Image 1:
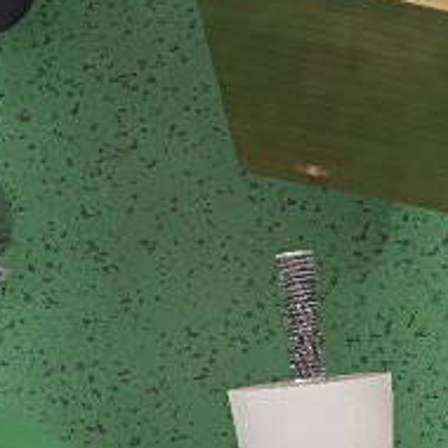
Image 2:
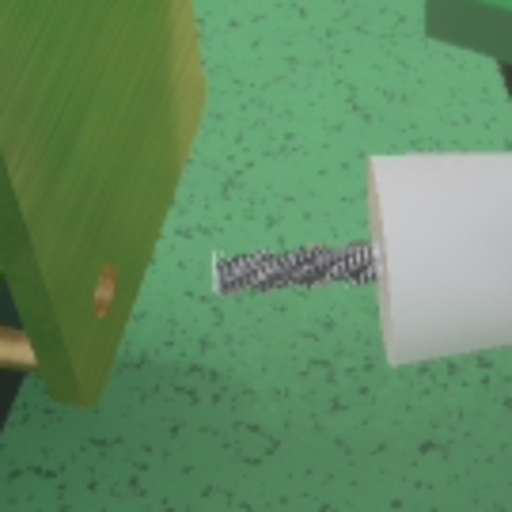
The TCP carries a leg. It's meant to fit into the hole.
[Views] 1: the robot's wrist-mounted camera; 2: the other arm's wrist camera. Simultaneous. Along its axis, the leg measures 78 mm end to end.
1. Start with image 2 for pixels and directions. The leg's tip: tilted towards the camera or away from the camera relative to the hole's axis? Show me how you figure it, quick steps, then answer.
If it were straight, the leg would be seen about 76° from end-on
It's seen about 87° from end-on
Its back end leans 87 - 76 = 11° away from the camera, so its tip points towards the camera
Answer: towards
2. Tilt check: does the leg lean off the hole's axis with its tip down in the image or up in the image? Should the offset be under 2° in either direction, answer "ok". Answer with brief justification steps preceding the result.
Tip at [214, 276]
30 mm back along its center line: [462, 251]
If it were straight, that would be at [463, 311]
The difference has a component of 60.8 px up in the image
At about 8.48 px/mm, that's 60.8 / 8.48 = 7.2 mm
Its back end leans asin(7.2 / 30) = 14° that way, so its tip points down in the image
Answer: down
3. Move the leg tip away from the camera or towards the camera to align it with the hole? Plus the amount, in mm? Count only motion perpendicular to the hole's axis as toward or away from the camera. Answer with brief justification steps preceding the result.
Image 2: tip at [214, 276], hole at [104, 289]
Image 1: tip at [294, 253], hole at [310, 170]
Let g be the gap along the axis, d the offset away from image 2's camera, and s the offset downward in image 2
s ≈ -3.6 mm
In image 2 it looks 12.7 mm out along the axis: 0.95 g + 0.31 d = 12.7
In image 1 it looks 0.1 mm across the axis (right is positive): 0.58 d - 0.82 s = 0.1
Solving: g = 15.0 mm, d = -4.9 mm
Answer: away, 4.9 mm
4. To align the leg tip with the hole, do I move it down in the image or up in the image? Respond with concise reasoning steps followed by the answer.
Tip at [214, 276], hole at [104, 289]
Gap along the axis ≈ 14.9 mm
Pushed straight in, it lands at [97, 259]
Its miss has a component of 29.1 px up in the image
Scale that way ≈ 8.15 px/mm
Offset = 29.1 / 8.15 = 3.6 mm
Answer: down
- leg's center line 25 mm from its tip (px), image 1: [313, 413]
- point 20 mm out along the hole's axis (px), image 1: [286, 288]
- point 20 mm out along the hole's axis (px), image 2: [259, 312]
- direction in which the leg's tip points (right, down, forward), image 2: [-1.00, 0.10, -0.02]
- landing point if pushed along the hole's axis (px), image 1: [312, 162]
